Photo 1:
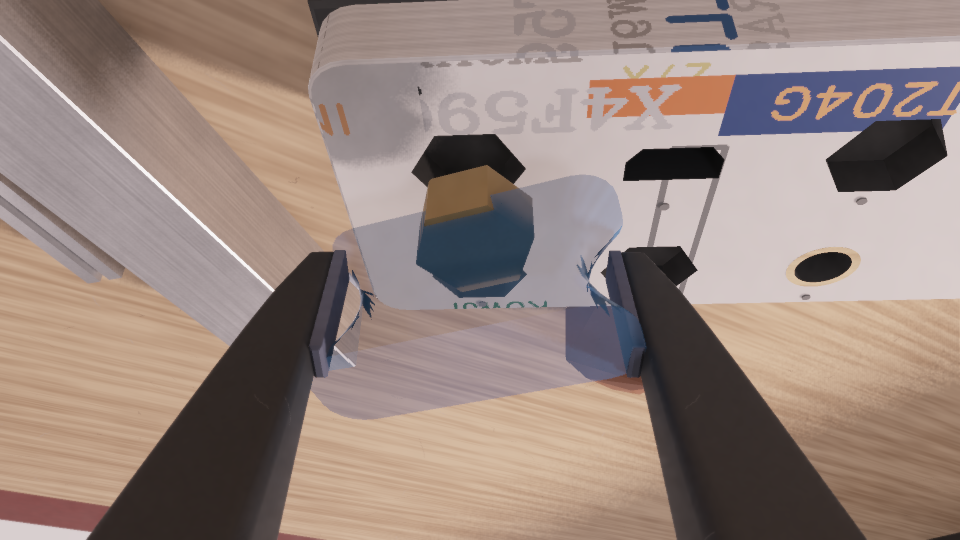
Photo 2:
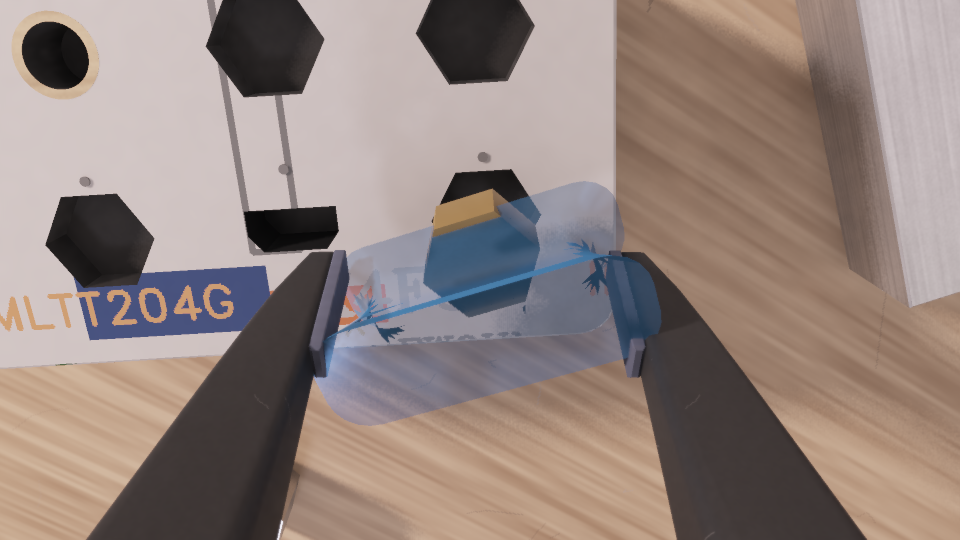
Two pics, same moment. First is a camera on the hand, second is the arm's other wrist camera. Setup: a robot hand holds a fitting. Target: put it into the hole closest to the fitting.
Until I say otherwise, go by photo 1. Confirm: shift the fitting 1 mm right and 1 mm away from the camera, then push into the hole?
No. That move goes the wrong way. Tilt the fitting's tail end 9 deg away from the camera, pivoting on its tip. Roll it 15 deg clockwise, as seen from its tail end. Shift the fitting 1 mm left and 1 mm away from the camera. Then guide it straight in.
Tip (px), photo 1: [475, 208]
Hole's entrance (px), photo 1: [468, 170]
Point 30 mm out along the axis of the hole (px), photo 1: [464, 302]
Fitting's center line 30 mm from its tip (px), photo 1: [471, 336]
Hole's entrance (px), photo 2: [486, 218]
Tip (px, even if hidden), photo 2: [479, 238]
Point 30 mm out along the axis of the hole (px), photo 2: [490, 265]
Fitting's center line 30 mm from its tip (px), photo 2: [483, 324]
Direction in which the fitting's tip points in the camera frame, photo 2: [-0.02, -0.47, 0.88]
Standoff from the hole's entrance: 10 mm
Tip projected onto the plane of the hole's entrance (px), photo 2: [479, 224]
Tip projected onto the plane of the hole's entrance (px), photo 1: [475, 166]
